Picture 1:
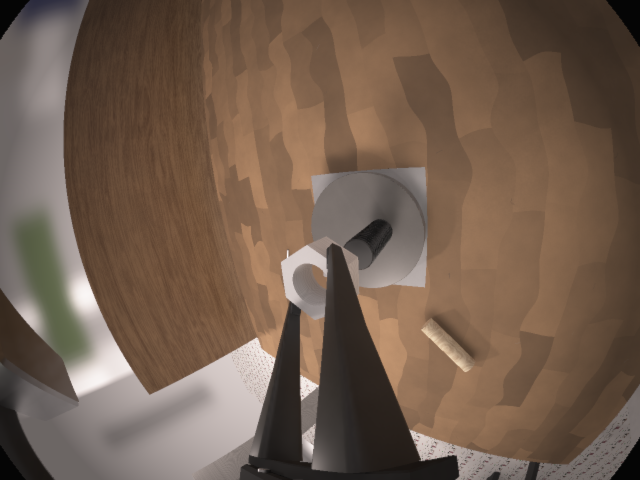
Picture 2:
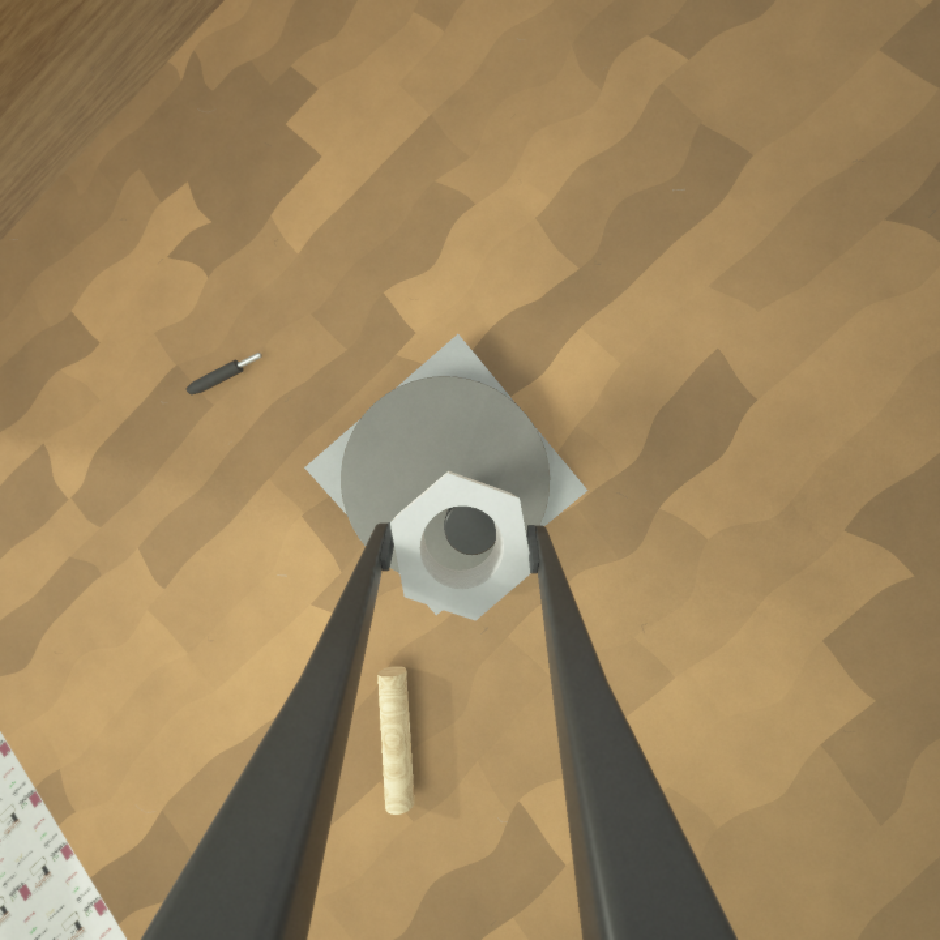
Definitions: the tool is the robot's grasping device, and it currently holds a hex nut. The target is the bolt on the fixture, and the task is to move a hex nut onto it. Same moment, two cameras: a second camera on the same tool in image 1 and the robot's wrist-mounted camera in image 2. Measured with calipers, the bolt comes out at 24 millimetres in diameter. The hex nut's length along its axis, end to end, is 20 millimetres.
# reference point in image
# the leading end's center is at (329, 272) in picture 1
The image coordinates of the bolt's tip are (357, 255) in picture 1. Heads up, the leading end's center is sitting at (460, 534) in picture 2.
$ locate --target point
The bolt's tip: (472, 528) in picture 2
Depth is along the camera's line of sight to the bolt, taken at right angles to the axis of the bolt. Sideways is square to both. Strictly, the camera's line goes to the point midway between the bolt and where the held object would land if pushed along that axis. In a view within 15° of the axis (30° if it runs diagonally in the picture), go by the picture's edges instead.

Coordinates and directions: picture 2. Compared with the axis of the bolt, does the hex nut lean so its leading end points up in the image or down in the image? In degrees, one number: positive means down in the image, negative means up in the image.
3.7

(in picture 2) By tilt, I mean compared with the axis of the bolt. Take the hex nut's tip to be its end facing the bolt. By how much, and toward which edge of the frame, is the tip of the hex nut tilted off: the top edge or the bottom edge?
3.7° toward the bottom edge

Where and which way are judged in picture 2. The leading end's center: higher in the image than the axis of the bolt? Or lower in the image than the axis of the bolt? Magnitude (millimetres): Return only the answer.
Higher, 5.2 mm

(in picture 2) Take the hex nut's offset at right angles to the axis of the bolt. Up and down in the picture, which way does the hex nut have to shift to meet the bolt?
Down
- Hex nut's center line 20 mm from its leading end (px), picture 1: (311, 284)
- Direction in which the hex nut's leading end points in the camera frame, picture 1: [0.52, -0.24, 0.82]
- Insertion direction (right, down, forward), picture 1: [0.49, -0.31, 0.81]
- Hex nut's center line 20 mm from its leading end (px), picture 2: (462, 547)
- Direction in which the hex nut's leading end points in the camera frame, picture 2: [-0.05, -0.03, 1.00]
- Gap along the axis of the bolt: 30.3 mm
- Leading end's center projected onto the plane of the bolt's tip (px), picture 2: (461, 516)
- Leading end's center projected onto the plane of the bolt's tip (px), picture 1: (348, 254)

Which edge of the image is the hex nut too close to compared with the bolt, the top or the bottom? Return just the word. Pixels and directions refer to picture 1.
top

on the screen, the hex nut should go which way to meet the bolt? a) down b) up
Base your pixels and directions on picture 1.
a
